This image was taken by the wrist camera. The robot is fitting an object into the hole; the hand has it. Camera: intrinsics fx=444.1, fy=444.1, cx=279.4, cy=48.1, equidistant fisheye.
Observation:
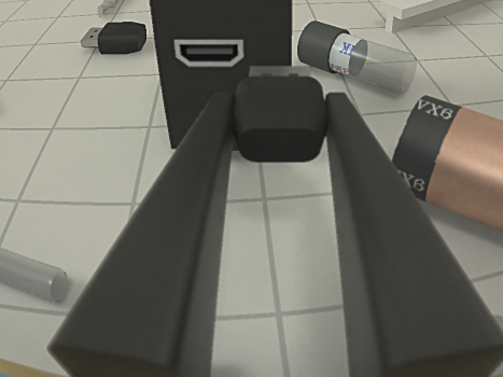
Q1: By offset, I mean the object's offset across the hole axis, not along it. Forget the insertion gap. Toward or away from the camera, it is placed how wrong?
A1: Too far away from the camera
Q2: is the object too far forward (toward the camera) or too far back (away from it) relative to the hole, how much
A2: too far back, 1.0 mm
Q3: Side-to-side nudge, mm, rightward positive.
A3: -17.6 mm
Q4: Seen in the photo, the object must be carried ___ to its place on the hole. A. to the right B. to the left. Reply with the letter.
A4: B
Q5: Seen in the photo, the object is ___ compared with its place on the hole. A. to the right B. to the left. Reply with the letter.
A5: A
